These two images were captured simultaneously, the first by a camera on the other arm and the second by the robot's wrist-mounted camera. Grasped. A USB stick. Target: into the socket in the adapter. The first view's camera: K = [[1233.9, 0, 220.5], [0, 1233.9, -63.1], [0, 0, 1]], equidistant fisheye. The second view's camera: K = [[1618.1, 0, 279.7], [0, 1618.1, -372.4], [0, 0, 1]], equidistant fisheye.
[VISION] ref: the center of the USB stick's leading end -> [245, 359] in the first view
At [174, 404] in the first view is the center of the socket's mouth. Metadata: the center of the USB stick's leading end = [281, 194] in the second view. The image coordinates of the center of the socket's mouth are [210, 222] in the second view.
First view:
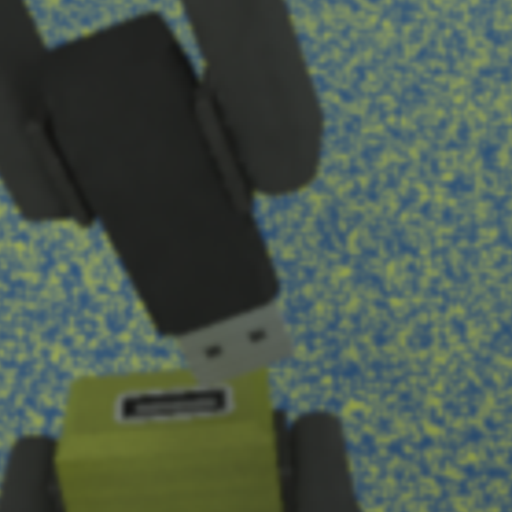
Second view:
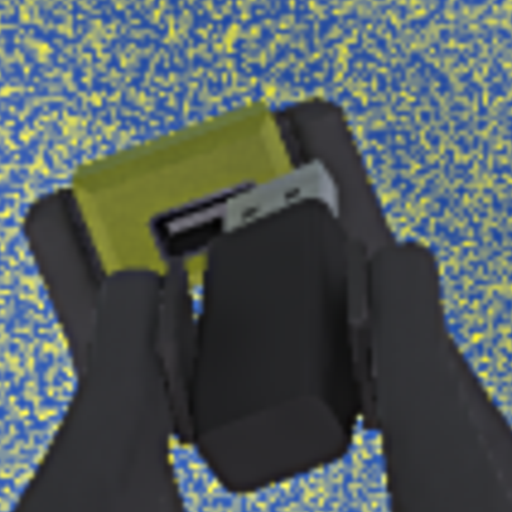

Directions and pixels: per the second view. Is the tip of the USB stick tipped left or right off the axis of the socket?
Right

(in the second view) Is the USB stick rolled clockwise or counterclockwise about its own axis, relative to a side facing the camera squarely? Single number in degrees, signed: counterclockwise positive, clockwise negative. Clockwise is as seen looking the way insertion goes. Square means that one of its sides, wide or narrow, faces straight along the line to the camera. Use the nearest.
29

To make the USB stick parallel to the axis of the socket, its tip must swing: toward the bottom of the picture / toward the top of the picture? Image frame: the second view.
Down

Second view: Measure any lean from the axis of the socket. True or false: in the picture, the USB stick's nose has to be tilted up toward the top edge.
False

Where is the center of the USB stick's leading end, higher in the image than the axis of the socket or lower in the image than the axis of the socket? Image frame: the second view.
Higher

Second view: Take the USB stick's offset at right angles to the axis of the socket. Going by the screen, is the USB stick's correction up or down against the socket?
The correction is down on the screen.

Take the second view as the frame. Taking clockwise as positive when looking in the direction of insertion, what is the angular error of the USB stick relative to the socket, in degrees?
-7°

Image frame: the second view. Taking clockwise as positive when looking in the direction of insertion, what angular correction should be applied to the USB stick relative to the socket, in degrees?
7°

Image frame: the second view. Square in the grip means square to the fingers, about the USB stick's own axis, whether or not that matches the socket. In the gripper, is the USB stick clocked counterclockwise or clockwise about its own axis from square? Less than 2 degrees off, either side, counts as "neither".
Counterclockwise

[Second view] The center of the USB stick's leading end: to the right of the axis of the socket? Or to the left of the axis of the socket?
Right

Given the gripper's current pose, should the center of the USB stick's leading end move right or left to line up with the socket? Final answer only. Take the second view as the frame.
Left
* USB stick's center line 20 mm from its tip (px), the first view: [192, 247]
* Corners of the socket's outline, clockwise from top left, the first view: [122, 396], [226, 387], [227, 411], [120, 419]
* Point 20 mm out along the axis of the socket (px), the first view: [152, 257]
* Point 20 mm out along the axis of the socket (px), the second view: [215, 253]
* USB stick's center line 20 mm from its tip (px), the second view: [278, 286]
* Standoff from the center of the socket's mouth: 4.7 mm
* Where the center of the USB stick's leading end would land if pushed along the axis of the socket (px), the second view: [278, 188]
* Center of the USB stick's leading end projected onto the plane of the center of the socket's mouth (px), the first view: [249, 392]
